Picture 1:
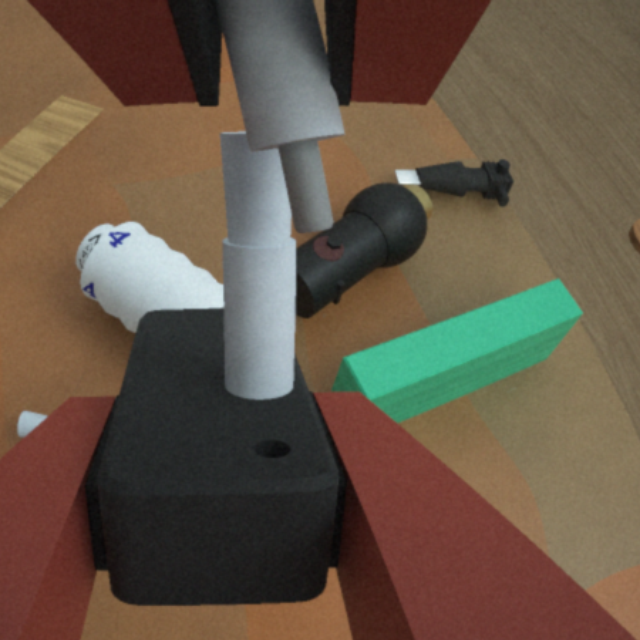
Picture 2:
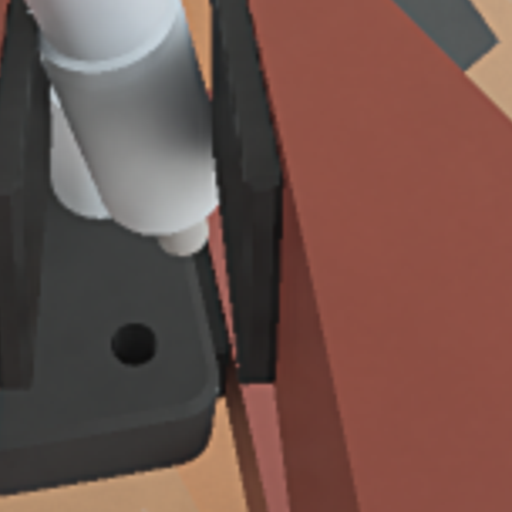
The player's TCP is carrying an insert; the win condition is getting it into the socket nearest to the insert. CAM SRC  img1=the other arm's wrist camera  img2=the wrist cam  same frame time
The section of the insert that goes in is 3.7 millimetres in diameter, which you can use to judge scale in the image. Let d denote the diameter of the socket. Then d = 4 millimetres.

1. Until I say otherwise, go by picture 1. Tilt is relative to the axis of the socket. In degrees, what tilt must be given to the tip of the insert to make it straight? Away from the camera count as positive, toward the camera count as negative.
+5°
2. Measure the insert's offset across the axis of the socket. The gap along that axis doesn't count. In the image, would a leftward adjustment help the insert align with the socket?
Yes
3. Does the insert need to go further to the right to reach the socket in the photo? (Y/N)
N
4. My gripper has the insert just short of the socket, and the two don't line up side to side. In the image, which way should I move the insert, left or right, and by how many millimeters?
Left, 3.7 mm
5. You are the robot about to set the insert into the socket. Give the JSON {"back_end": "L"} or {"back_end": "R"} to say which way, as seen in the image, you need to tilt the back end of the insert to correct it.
{"back_end": "R"}
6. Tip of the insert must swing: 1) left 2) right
1
